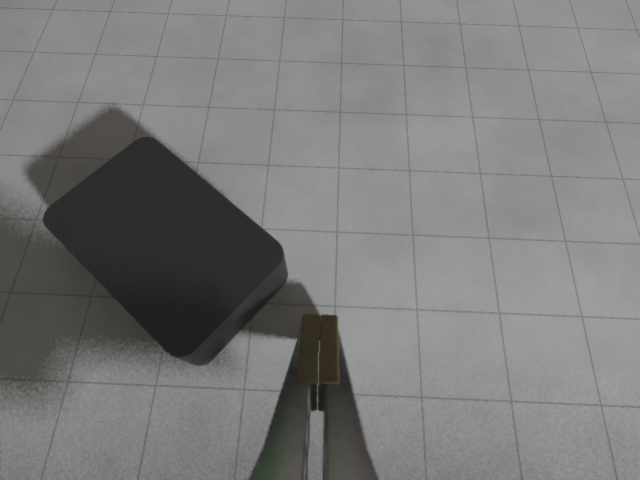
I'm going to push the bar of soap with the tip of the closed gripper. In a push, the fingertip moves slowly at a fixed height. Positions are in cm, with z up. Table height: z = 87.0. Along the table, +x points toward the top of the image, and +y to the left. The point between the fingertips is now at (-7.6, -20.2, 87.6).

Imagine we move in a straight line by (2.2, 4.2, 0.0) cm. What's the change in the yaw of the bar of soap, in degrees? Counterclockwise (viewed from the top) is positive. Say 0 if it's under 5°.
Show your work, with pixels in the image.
The push goes from (319, 327) to (219, 275).
In the image, it goes mostly left.
The center of mass is at (171, 246). Projected to the push's height, it's at (177, 252).
The push's line passes through the center of mass.
Pushing left, through the center of mass, slides it with almost no turn.
Answer: 0
